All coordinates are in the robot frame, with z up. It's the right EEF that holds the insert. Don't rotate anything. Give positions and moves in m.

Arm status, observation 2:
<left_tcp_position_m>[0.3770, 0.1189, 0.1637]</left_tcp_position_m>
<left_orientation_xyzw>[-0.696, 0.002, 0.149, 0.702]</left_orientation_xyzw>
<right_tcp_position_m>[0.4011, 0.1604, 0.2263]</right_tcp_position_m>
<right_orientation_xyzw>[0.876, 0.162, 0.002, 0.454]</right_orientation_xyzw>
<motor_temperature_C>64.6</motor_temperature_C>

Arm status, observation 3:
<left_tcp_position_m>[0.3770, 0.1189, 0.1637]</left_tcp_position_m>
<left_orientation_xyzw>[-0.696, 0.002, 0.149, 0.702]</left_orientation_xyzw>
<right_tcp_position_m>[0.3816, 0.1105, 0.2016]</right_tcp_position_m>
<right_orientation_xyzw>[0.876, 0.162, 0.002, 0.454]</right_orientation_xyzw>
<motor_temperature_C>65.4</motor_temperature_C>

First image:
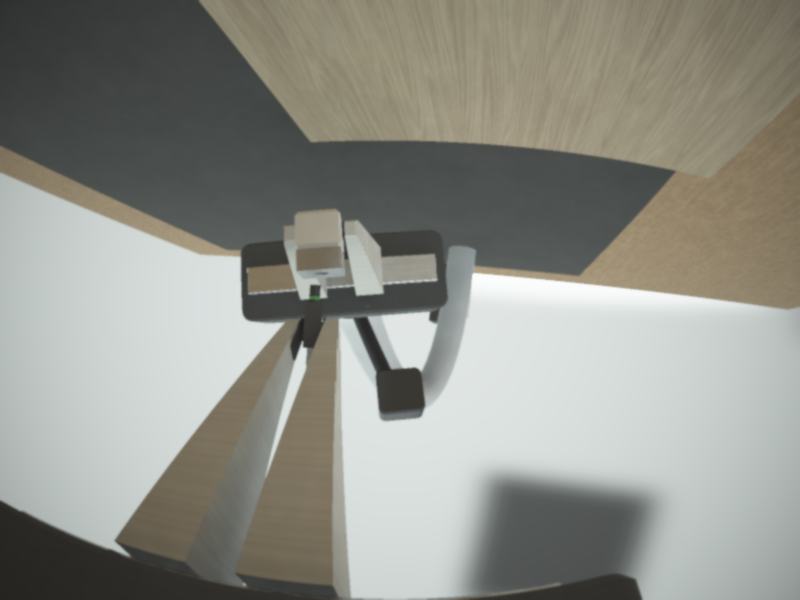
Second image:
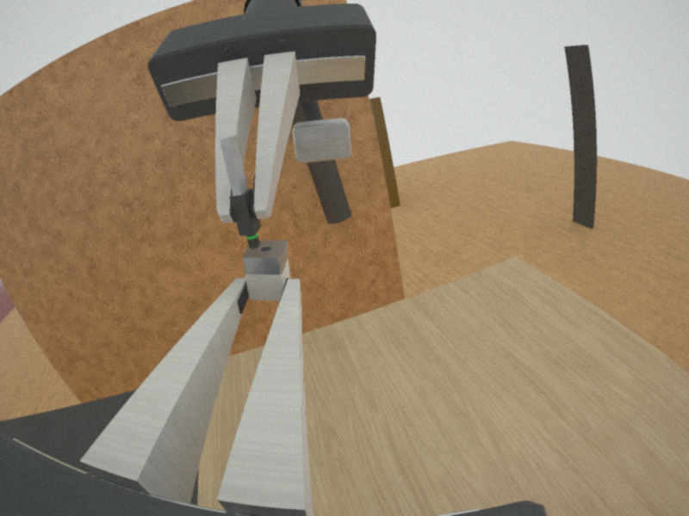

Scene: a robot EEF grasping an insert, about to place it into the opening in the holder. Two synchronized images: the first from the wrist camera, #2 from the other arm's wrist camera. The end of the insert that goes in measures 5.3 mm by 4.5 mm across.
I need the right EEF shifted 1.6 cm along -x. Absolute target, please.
[0.3656, 0.1105, 0.2016]
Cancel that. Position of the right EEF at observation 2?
[0.4011, 0.1604, 0.2263]
